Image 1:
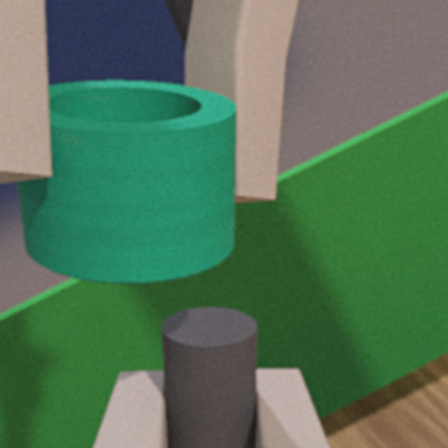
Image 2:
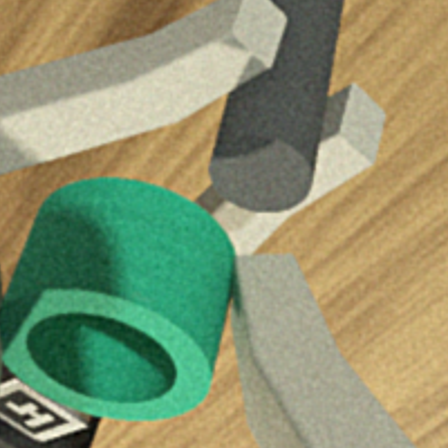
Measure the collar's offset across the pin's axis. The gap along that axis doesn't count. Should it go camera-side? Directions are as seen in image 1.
No.
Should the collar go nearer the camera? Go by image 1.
No
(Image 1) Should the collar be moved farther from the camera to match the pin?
Yes
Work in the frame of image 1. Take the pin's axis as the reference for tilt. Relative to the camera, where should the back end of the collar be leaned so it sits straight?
Away from the camera
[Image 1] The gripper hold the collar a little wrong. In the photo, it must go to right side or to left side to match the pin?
Right side
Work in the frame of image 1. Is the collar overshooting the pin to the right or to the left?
left
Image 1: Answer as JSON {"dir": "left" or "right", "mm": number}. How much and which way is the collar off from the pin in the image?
{"dir": "left", "mm": 9}
